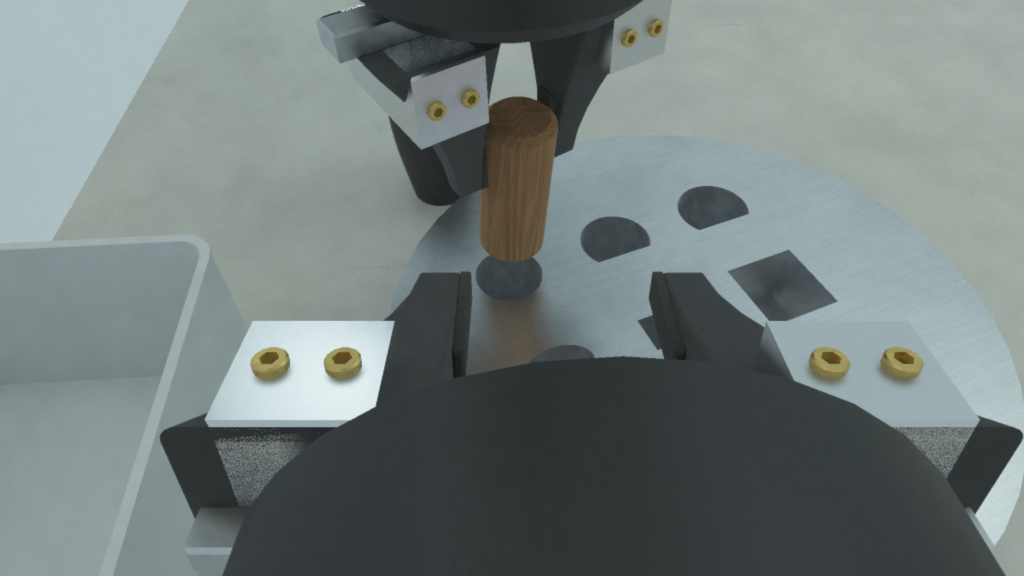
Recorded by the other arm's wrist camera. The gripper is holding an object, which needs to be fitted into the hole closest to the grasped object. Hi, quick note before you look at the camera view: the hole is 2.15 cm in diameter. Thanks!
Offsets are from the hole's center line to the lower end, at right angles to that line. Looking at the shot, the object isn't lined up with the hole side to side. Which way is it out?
Right
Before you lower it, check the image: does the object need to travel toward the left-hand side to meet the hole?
Yes
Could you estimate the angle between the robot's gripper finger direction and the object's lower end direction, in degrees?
7°
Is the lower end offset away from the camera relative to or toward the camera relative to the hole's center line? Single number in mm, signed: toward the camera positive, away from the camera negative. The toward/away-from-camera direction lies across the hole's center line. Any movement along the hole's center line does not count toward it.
-4.3
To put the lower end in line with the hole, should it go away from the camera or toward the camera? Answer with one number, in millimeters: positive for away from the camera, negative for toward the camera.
-4.3
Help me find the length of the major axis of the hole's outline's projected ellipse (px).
67 px
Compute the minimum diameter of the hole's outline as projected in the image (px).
50 px
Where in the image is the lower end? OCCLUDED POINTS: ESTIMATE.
[511, 240]
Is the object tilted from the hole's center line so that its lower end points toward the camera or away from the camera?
Away
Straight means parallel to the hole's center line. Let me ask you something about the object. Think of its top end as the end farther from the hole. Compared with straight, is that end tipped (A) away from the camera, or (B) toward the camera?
B
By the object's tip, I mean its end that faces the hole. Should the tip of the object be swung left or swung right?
It should be swung right.
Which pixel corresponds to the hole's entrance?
[509, 274]
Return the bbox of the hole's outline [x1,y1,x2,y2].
[475, 250, 542, 300]
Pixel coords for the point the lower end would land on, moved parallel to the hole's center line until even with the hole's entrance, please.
[511, 264]
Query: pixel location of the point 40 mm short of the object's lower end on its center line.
[518, 143]
